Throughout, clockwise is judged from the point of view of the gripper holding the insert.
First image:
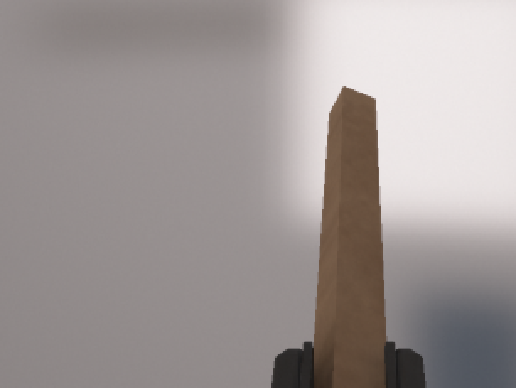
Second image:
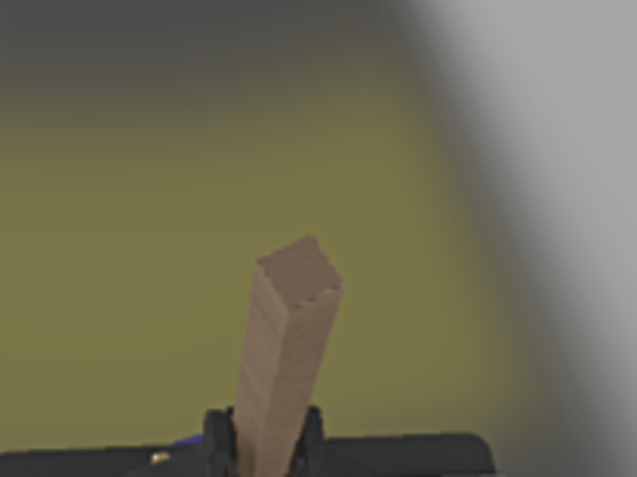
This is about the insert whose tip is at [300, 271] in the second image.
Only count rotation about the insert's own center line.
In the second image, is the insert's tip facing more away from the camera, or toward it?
Toward

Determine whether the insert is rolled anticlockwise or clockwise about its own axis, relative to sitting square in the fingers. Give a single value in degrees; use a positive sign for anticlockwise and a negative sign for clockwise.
-25
